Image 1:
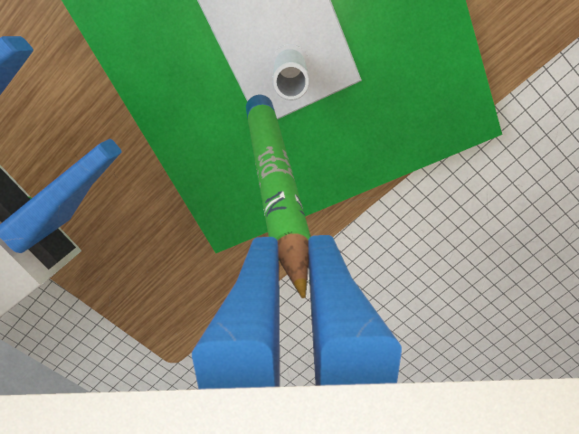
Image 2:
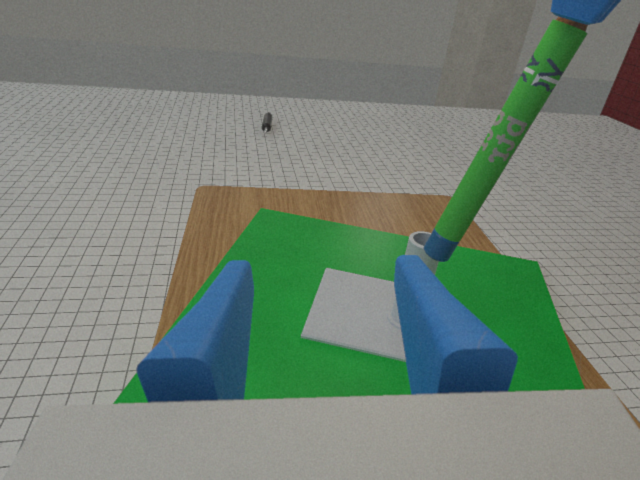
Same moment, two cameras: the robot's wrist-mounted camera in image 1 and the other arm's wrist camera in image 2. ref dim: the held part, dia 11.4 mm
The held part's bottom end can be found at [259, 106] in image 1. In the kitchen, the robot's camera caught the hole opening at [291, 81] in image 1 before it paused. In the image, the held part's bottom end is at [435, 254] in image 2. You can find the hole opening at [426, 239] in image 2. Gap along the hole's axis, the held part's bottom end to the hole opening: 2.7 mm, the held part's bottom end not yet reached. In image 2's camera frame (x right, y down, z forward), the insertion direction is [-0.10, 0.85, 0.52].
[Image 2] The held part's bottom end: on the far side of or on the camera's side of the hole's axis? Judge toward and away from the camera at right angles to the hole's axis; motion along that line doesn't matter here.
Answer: Camera's side
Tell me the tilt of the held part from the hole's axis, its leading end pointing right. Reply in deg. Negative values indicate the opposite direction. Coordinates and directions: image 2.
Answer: -13.2
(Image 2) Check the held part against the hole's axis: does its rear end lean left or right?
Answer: Right
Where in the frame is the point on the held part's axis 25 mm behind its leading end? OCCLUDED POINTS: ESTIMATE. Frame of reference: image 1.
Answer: [265, 134]
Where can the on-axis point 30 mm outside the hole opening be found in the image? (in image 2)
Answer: [442, 178]
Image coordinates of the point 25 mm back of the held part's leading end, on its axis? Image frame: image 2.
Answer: [465, 204]
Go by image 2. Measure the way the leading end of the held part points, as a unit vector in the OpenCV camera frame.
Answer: [-0.33, 0.80, 0.50]
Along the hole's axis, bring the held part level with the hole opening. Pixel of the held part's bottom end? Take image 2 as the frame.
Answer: [433, 260]
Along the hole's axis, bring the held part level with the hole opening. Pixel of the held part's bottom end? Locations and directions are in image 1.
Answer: [259, 105]
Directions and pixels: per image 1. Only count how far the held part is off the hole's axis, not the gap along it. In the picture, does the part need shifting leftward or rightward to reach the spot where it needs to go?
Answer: It needs shifting rightward.
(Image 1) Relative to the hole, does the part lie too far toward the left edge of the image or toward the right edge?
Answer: It lies too far toward the left edge.
